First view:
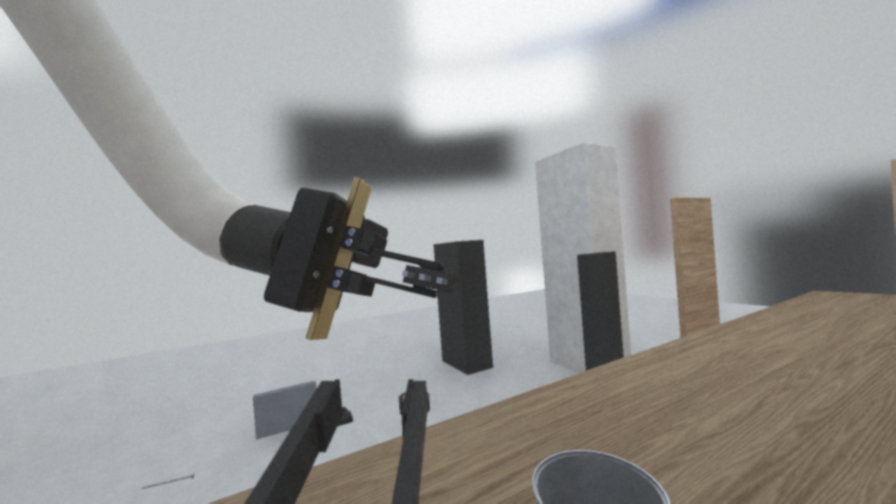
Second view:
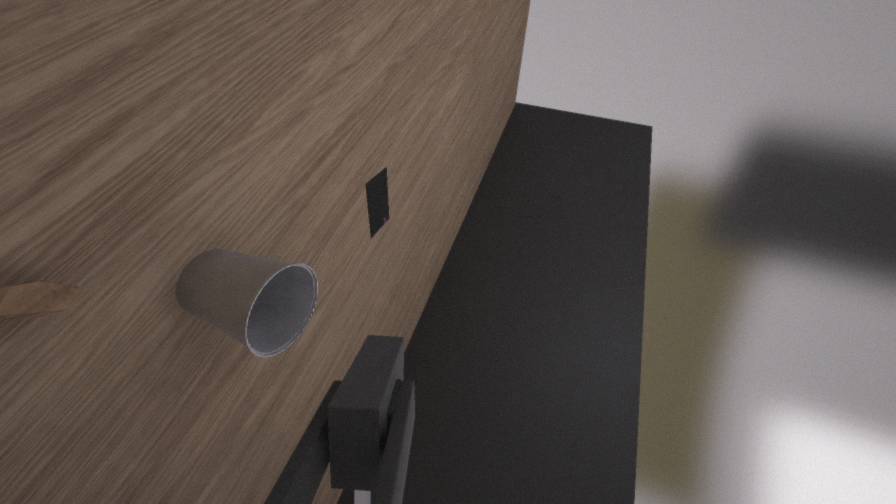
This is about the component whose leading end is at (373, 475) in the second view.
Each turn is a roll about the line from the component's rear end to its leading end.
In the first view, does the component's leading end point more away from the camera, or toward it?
Toward
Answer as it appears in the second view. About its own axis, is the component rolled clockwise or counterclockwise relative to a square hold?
Clockwise
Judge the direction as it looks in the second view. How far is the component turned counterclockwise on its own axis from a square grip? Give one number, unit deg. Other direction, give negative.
-2
